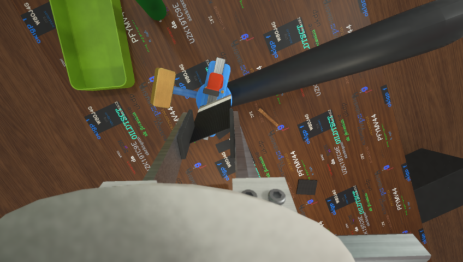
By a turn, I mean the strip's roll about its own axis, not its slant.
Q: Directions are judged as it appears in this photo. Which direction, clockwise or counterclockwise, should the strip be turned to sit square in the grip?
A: clockwise

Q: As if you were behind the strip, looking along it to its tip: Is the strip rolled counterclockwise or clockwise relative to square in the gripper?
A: counterclockwise

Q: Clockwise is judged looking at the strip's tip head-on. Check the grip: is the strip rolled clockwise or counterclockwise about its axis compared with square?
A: clockwise

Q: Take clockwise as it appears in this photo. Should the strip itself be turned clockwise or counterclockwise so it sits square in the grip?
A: clockwise
